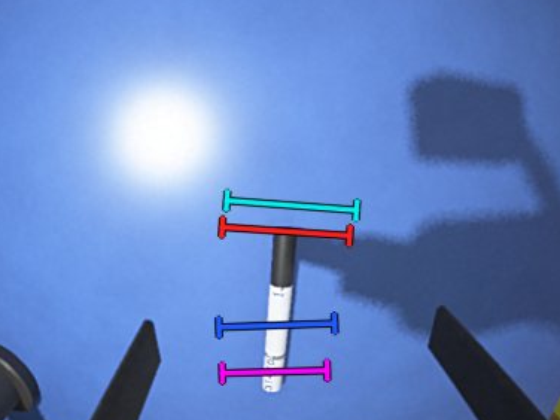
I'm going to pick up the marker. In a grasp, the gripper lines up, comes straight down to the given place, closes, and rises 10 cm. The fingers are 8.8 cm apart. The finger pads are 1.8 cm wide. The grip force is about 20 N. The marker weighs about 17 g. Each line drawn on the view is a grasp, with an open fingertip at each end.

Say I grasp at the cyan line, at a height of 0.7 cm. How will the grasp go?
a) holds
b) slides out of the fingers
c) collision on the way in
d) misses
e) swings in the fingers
d
